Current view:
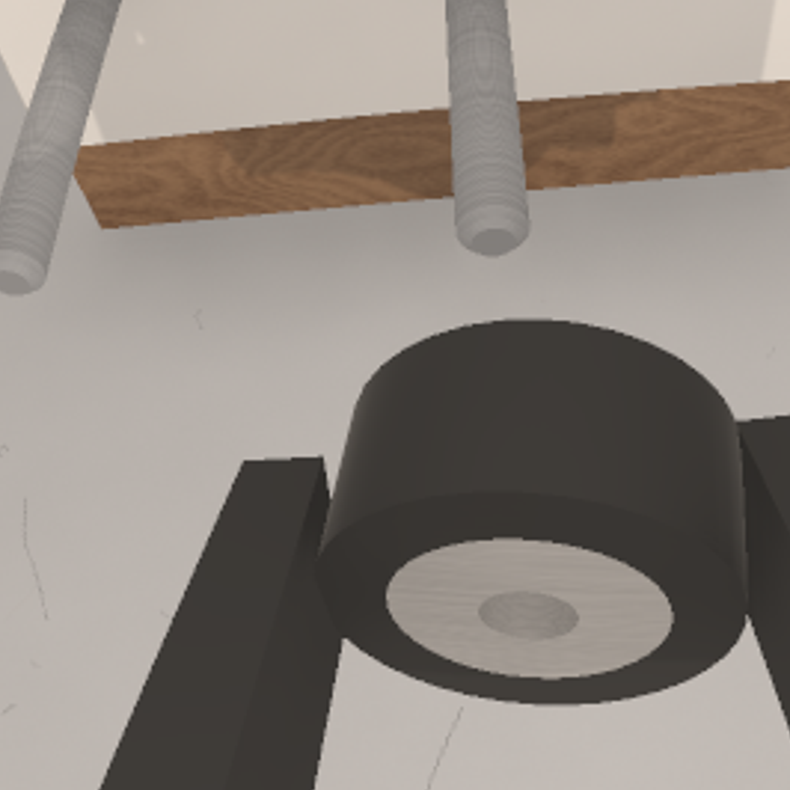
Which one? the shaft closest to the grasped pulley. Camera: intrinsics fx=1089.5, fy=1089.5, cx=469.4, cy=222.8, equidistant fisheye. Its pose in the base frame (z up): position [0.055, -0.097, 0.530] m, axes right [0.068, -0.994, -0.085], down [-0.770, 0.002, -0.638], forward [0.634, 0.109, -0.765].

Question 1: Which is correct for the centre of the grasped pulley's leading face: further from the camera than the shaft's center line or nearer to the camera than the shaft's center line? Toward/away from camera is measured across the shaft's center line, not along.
further
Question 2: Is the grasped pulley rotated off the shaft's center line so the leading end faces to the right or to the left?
right
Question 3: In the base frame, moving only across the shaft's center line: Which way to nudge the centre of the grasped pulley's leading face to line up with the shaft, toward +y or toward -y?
+y
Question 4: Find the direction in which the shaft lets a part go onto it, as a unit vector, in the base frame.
[0.99, 0.11, 0.00]
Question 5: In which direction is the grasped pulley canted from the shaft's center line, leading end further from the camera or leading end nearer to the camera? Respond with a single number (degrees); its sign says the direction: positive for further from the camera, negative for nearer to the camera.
+10
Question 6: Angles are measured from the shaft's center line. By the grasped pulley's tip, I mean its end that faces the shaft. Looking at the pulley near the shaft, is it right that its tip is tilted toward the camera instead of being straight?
No
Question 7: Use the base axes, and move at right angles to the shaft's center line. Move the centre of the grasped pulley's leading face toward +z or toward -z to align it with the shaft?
+z
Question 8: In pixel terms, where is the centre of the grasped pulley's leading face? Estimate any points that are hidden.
[545, 448]
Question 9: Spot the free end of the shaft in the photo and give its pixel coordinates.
[493, 242]
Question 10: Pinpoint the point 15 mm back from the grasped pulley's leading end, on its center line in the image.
[531, 585]
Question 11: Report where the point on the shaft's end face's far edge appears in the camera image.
[495, 256]
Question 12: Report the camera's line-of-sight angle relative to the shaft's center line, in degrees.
51°
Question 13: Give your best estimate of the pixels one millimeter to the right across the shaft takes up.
9.4
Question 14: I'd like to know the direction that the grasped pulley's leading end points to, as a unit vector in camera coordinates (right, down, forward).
[0.12, -0.65, 0.75]
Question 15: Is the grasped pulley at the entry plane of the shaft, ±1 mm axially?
no
